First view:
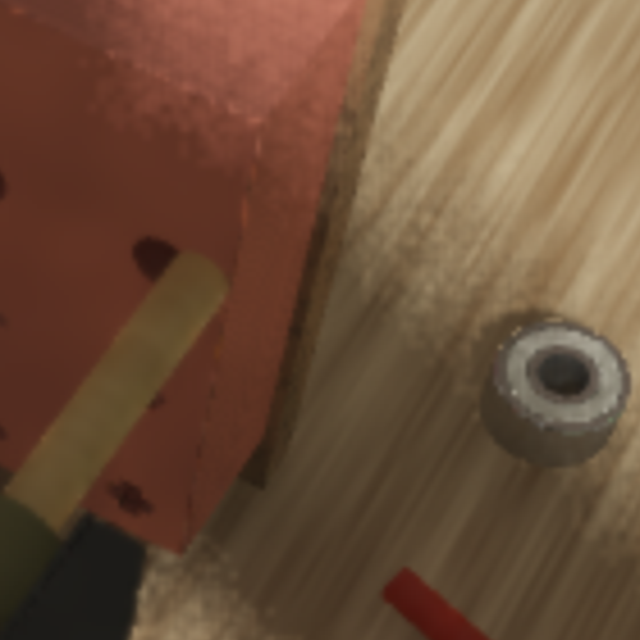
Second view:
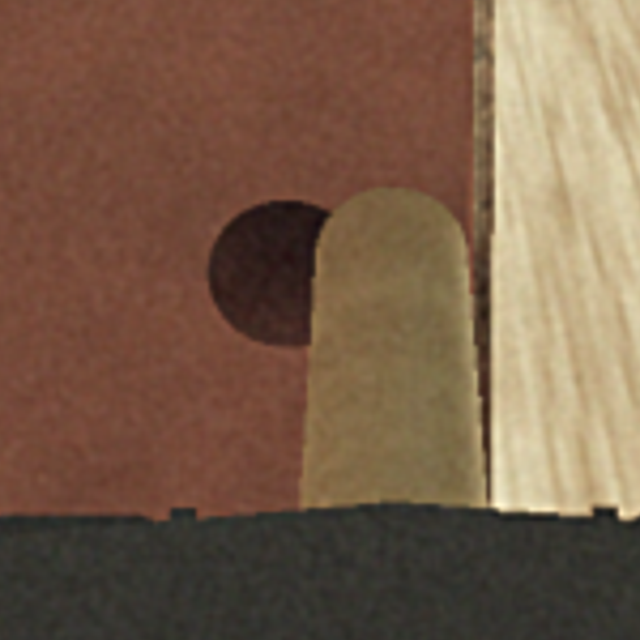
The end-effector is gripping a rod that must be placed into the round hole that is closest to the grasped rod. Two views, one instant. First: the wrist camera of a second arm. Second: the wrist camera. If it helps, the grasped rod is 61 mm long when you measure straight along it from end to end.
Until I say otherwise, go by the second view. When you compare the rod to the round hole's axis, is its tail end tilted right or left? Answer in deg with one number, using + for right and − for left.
0
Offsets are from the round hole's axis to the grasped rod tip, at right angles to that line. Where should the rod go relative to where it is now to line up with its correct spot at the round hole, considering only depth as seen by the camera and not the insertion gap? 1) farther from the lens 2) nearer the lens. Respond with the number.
1
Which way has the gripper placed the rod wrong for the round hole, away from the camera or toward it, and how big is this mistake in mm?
Toward the camera, 1.3 mm.
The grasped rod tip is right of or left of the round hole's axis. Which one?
right
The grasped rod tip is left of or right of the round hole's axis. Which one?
right
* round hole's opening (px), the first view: [161, 263]
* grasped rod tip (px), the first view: [199, 277]
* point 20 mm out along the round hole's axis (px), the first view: [84, 367]
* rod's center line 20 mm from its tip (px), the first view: [123, 383]
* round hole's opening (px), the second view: [286, 274]
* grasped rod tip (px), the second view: [391, 258]
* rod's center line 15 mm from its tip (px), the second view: [392, 370]
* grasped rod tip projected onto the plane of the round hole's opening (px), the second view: [391, 257]
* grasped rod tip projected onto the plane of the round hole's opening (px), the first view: [200, 277]
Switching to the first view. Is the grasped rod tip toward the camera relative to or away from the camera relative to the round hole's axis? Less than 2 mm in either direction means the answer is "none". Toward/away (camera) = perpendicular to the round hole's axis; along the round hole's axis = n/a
toward
